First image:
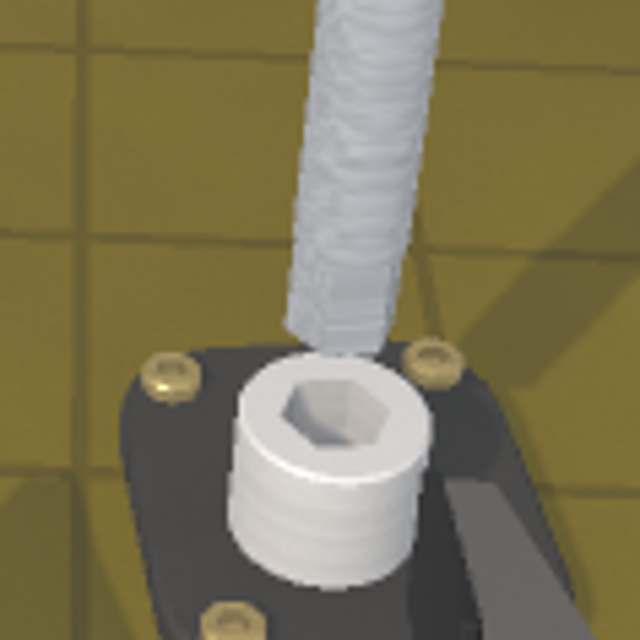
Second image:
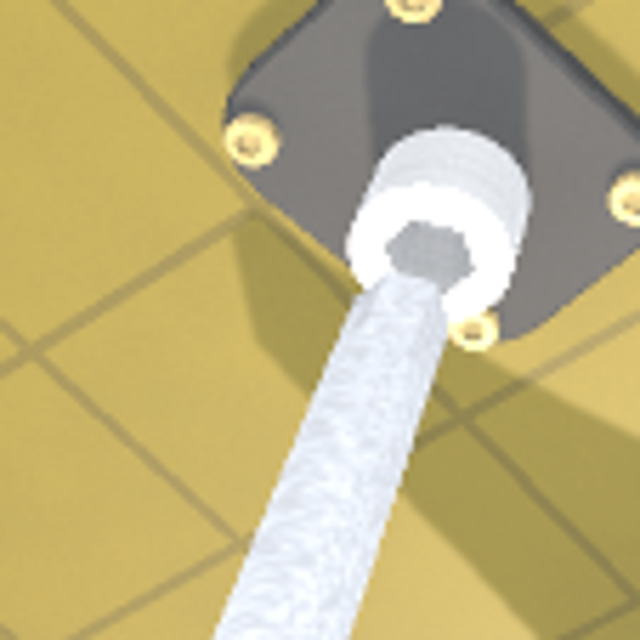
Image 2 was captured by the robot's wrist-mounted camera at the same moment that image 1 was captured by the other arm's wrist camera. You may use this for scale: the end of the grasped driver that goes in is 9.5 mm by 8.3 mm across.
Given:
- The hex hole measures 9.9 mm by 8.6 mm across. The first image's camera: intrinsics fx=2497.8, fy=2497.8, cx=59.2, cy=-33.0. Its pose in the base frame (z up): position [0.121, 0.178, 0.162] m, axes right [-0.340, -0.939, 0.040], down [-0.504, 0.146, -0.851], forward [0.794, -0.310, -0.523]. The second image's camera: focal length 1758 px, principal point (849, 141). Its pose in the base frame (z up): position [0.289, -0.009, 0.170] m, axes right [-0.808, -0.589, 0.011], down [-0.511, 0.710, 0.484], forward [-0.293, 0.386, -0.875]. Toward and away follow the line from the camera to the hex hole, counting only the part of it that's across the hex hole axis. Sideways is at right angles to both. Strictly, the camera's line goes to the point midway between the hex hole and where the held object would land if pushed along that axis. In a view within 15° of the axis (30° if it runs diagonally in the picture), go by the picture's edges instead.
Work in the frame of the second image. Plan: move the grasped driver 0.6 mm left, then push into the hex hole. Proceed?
No. That move goes the wrong way. Shift the grasped driver 0.6 mm right. Then push it straight in.
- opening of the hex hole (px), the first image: (335, 412)
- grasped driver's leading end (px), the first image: (338, 328)
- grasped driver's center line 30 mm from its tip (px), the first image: (376, 32)
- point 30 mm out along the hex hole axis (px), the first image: (372, 129)
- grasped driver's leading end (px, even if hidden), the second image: (404, 306)
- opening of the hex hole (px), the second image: (430, 257)
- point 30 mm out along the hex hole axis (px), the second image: (363, 441)
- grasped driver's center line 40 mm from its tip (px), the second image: (298, 594)
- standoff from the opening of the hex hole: 9.0 mm
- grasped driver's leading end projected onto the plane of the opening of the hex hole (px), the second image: (423, 257)
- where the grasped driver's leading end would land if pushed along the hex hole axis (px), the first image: (328, 409)
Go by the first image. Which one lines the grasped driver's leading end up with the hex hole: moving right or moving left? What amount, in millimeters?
right, 0.6 mm
